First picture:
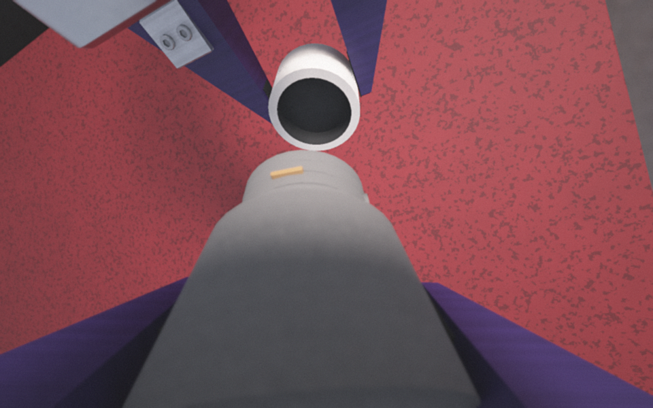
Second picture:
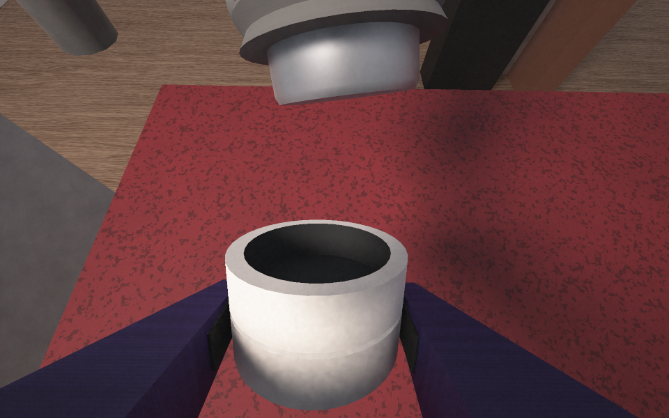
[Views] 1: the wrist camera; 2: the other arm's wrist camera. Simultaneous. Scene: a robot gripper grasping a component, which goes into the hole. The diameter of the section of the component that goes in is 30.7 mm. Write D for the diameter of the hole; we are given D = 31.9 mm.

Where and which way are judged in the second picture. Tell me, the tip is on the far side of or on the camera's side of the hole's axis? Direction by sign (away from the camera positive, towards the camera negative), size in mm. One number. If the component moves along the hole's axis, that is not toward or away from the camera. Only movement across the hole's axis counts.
7.3
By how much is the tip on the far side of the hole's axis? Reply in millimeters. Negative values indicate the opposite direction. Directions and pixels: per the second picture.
7.3
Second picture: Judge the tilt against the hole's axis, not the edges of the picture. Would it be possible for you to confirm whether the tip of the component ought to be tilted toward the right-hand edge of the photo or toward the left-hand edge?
It ought to be tilted toward the left-hand edge.
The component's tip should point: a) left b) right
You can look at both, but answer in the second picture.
a
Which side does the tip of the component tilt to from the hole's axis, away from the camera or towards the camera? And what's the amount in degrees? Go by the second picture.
away, 7°
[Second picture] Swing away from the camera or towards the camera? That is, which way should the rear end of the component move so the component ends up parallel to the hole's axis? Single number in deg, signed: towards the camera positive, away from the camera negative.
-7
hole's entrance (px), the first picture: (314, 115)
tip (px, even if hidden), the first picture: (305, 184)
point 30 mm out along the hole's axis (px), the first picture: (310, 163)
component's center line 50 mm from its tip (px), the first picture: (306, 317)
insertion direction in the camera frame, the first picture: [0.02, -0.79, 0.61]
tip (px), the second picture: (346, 97)
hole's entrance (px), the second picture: (318, 245)
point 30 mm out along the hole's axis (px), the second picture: (320, 102)
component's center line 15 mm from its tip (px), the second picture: (338, 15)
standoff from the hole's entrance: 32.1 mm
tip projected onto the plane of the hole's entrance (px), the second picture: (341, 234)
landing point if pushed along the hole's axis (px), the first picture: (310, 132)
